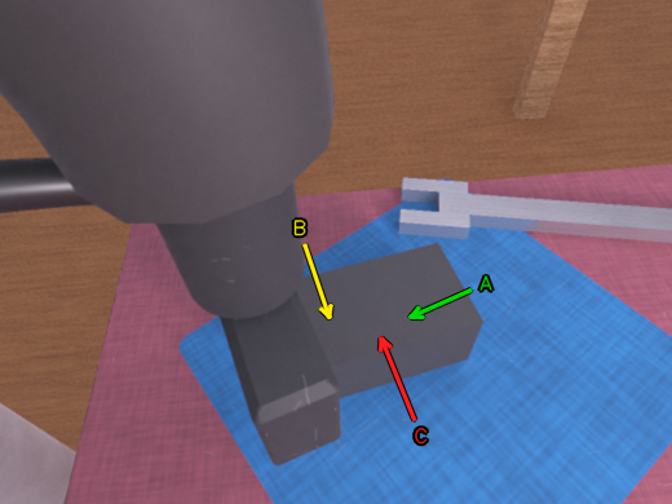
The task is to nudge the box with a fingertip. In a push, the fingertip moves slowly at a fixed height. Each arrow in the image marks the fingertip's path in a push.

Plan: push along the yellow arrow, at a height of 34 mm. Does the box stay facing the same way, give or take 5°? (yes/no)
no
